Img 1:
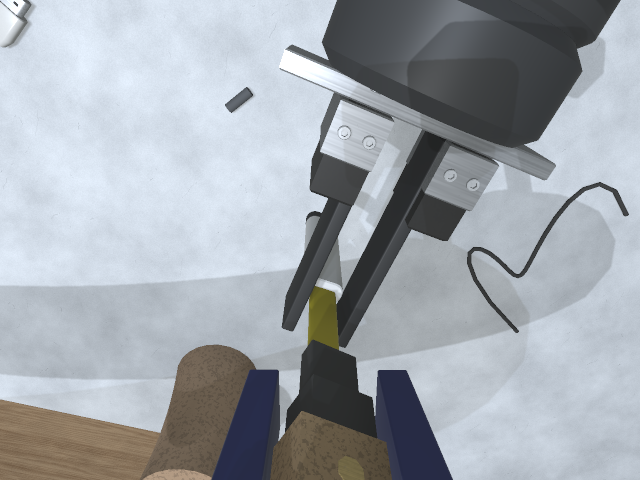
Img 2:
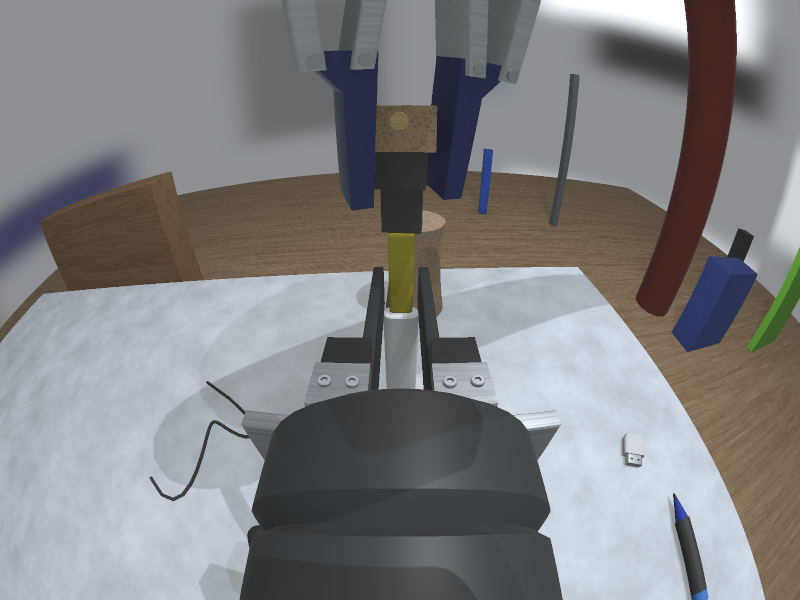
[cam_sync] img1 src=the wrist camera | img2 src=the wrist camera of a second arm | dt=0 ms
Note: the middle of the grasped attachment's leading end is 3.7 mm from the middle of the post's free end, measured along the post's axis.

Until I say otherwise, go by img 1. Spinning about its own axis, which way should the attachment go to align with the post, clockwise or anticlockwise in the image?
It should go anticlockwise.
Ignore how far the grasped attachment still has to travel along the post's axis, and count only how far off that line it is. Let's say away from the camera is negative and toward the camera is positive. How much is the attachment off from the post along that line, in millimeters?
+5.3 mm
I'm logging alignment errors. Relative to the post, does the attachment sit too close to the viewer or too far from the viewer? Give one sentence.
It sits too close to the viewer.
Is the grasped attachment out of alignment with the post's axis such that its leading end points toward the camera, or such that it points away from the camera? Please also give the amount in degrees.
Toward, 2 deg
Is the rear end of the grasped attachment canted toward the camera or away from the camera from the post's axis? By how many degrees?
Away, 2 deg
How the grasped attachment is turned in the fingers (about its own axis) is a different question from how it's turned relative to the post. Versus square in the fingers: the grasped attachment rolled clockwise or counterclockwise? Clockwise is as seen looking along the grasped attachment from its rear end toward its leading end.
Clockwise
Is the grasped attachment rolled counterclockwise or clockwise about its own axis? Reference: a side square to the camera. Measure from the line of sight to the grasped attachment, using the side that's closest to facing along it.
Clockwise
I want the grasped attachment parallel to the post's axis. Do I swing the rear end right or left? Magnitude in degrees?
Right, 1 deg
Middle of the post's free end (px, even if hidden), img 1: x=323, y=360
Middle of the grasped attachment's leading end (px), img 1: x=328, y=355
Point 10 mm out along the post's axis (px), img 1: x=324, y=382
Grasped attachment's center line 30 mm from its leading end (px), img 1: x=329, y=438
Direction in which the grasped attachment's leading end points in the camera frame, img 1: [0.01, -0.48, 0.88]
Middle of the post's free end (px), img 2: x=401, y=233
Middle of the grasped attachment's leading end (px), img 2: x=402, y=230
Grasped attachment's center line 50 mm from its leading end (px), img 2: x=402, y=107
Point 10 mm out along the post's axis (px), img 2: x=401, y=211
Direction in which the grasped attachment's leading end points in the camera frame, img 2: [0.00, 0.85, 0.52]
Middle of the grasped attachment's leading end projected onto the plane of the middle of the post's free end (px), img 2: x=402, y=238
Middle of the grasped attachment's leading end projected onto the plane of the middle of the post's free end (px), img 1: x=328, y=348
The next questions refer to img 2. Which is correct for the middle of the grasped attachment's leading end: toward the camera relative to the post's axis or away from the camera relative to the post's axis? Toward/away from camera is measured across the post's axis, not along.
Toward
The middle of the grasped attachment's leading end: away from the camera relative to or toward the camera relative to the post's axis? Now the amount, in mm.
Toward, 5.5 mm
